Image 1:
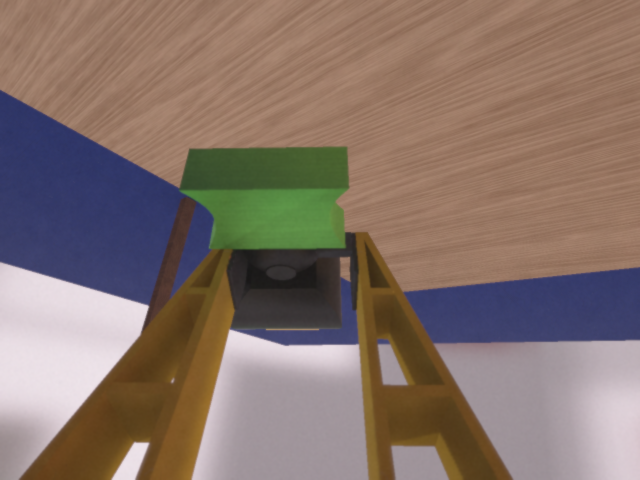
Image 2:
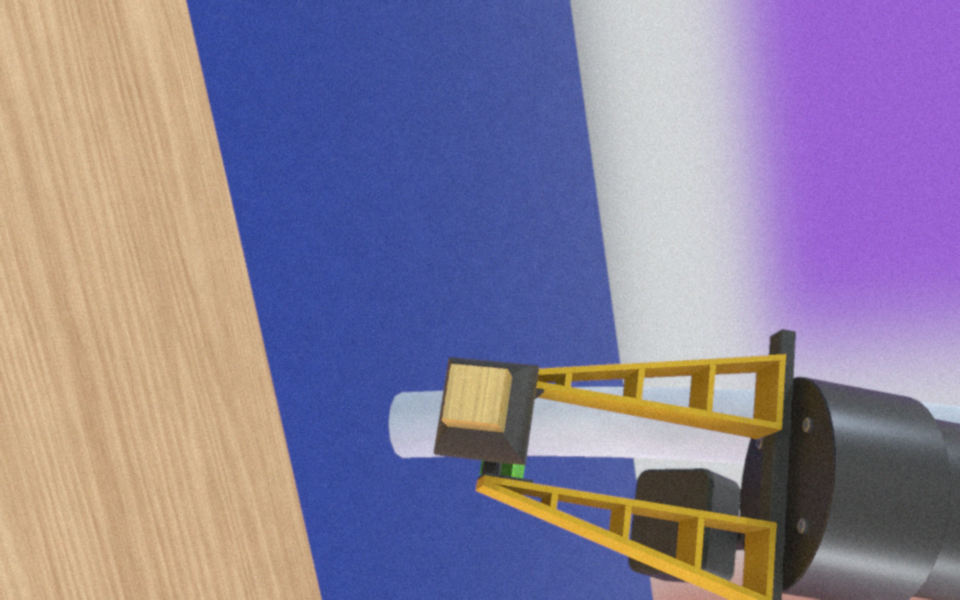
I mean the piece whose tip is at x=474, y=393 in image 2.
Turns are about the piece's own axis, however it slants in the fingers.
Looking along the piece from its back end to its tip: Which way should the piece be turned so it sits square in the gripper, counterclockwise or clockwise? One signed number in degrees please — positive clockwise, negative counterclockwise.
0.6

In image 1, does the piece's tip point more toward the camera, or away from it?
Away
